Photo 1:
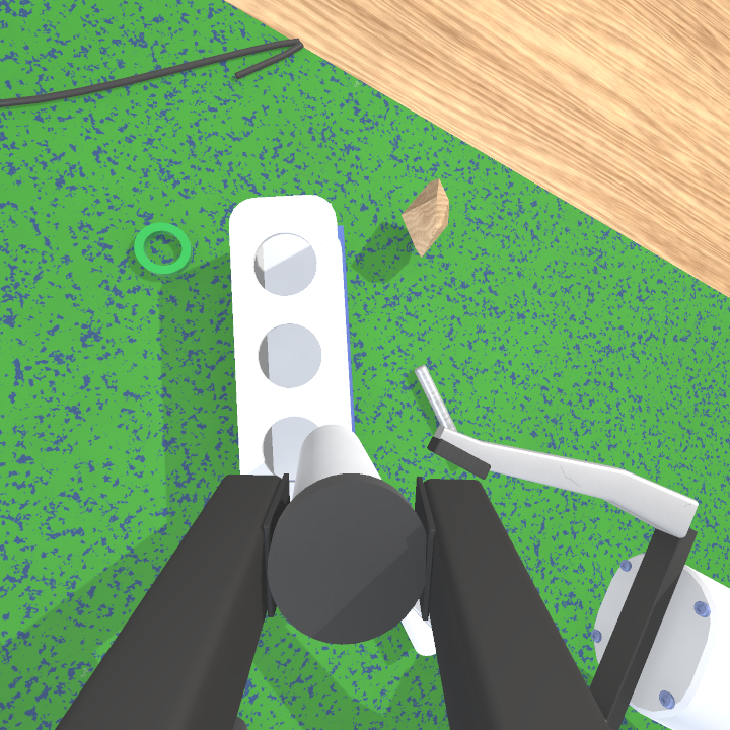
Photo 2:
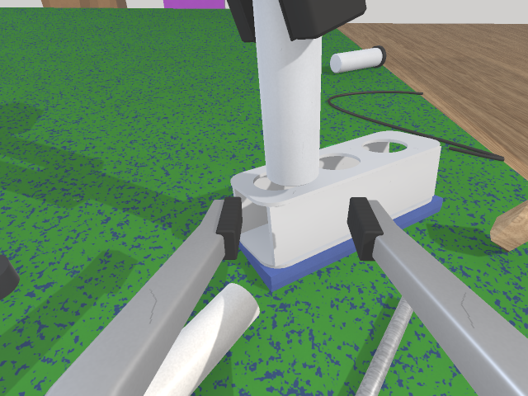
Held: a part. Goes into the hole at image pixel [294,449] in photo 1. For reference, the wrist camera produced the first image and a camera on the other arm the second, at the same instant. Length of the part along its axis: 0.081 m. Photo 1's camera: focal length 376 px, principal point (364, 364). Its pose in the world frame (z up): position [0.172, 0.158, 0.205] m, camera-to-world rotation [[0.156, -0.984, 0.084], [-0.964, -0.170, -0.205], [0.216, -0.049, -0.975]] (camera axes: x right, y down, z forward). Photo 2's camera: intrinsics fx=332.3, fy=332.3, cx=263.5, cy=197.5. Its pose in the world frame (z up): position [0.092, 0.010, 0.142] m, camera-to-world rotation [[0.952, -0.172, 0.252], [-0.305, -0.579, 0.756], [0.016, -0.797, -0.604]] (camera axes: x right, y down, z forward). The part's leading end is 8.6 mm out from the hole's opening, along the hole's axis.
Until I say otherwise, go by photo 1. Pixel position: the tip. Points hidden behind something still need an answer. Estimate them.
(331, 455)
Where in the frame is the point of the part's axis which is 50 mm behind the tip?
(339, 500)
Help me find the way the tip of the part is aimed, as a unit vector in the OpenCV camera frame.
[-0.13, -0.01, 0.99]
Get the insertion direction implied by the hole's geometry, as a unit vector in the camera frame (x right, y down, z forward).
[0.00, 0.04, 1.00]
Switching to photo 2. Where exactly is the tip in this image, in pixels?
(292, 174)
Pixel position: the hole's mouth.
(278, 179)
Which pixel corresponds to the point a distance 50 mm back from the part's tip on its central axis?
(289, 65)
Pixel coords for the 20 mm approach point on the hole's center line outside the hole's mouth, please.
(275, 143)
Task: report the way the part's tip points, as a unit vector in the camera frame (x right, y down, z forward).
[0.07, 0.82, 0.56]
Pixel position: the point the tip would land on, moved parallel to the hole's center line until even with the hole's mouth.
(293, 190)
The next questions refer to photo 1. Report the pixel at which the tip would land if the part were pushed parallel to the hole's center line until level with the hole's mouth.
(333, 450)
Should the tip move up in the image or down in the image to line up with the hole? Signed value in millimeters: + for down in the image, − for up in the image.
-1
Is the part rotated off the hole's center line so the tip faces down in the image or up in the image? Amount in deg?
up, 3°
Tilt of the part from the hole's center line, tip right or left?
left
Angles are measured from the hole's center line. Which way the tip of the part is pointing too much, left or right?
It points too much to the left.
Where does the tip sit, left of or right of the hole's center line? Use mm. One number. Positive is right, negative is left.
+16
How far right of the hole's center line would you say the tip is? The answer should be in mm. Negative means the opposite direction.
+16
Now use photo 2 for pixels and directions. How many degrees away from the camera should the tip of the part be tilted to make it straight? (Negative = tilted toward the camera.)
-8°
